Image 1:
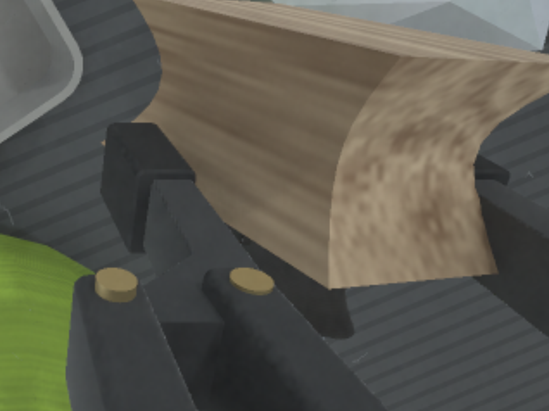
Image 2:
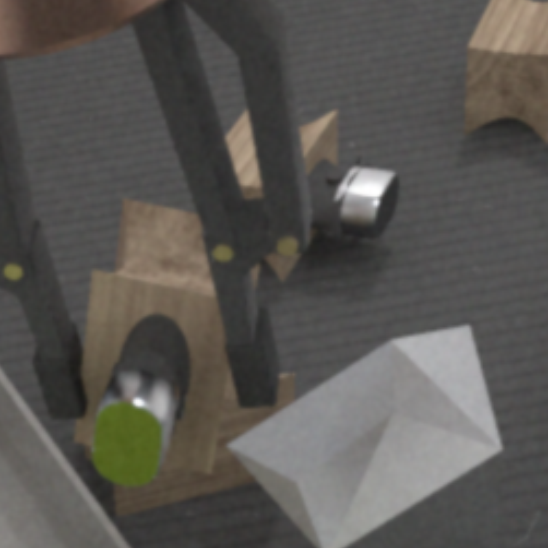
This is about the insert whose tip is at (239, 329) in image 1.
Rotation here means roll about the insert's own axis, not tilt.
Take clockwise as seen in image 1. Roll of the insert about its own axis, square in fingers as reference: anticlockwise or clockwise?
anticlockwise
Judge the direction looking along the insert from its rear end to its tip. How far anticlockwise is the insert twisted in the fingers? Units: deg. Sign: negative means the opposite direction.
17
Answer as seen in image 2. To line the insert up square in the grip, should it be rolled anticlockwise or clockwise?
anticlockwise
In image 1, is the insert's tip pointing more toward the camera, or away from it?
away
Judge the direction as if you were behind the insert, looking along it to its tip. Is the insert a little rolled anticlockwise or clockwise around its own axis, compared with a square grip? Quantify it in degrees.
anticlockwise, 17°
